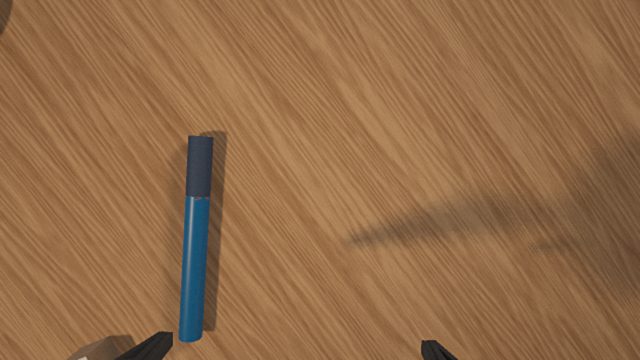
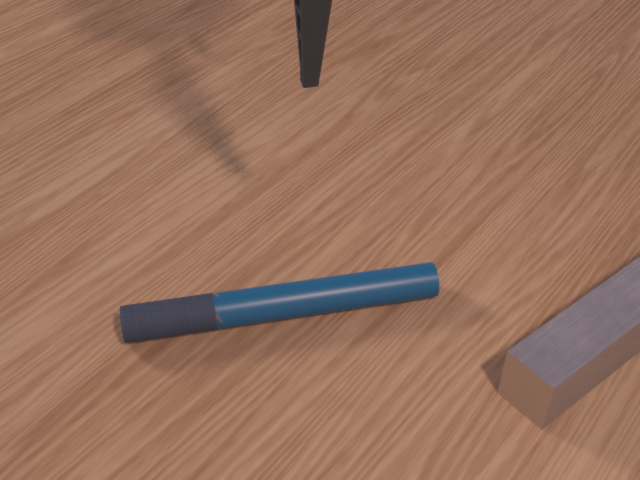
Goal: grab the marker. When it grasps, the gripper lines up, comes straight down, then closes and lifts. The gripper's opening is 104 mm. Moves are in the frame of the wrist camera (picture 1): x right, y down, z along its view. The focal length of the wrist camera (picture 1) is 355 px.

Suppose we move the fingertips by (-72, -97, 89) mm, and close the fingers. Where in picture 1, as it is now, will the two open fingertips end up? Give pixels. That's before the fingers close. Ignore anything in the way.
(121, 134) and (276, 138)

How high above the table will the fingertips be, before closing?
8 mm

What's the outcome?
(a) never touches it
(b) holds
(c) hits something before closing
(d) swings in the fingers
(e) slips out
b
